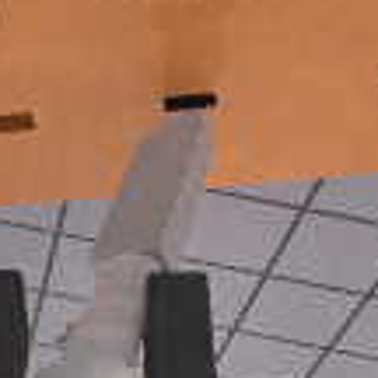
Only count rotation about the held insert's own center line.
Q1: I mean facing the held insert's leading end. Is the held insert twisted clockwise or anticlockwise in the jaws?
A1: Clockwise
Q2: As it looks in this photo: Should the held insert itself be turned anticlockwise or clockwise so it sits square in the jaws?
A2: Clockwise
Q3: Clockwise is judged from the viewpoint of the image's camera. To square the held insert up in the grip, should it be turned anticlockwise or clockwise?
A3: Clockwise
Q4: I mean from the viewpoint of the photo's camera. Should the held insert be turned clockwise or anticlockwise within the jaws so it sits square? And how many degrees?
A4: 24° clockwise
